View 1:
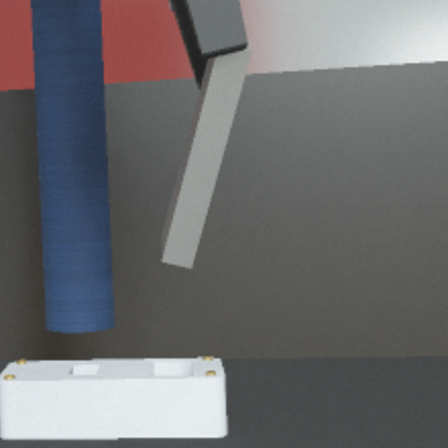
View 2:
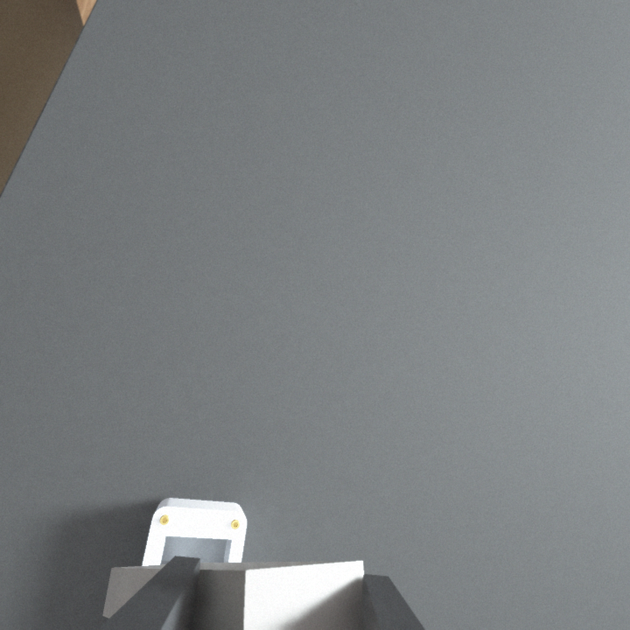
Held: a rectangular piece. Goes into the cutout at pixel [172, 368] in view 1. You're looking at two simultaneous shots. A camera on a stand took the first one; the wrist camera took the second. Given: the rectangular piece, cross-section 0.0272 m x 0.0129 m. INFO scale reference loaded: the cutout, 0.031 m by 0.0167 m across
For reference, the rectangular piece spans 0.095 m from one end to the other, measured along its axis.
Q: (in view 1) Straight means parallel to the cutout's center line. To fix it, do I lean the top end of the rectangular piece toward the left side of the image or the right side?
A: Left side

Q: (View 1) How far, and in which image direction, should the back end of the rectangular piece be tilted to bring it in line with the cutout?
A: 16° to the left

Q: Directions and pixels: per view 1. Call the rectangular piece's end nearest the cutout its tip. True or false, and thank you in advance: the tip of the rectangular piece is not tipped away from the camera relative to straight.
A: False

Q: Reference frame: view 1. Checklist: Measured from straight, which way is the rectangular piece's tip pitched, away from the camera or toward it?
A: The tip is pitched 20° away from the camera.

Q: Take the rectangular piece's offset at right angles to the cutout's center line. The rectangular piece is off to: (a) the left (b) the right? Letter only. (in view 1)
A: b

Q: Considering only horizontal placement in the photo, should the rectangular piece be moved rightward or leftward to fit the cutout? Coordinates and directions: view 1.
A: It should be moved leftward.

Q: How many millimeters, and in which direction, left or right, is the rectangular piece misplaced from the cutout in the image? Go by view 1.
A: 4 mm, right

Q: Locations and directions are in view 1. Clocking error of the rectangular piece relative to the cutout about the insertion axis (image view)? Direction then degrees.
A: CCW 2 deg

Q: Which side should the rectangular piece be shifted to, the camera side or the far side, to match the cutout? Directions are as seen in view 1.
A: The camera side, 16 mm.
